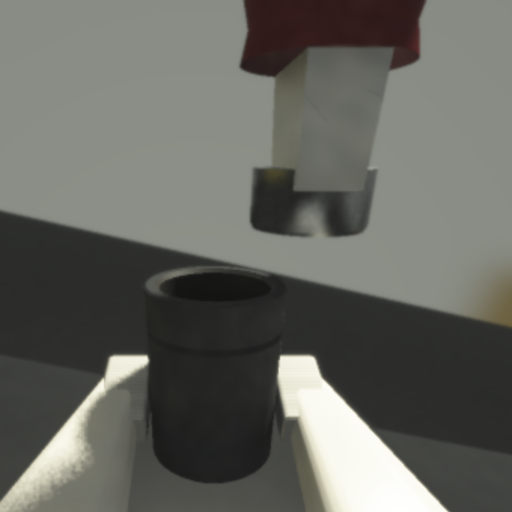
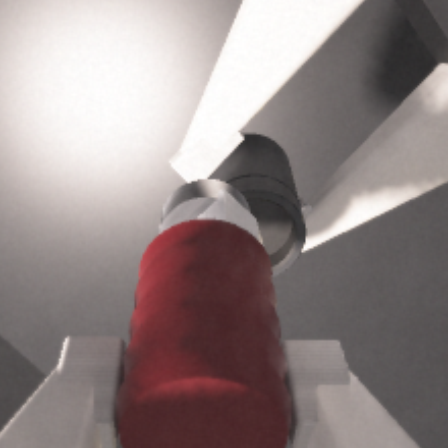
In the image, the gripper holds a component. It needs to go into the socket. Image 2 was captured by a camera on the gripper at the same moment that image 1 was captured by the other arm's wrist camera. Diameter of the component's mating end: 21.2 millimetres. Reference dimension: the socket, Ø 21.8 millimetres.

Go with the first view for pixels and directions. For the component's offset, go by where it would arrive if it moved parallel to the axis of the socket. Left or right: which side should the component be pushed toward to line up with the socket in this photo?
left
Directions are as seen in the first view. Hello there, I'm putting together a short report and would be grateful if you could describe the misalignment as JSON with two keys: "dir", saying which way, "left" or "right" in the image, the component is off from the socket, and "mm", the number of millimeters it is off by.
{"dir": "right", "mm": 16.6}
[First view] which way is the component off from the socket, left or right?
right
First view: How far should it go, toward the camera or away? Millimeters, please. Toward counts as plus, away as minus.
+3.5 mm
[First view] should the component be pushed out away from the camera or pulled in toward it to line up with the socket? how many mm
pulled in toward the camera, 3.5 mm
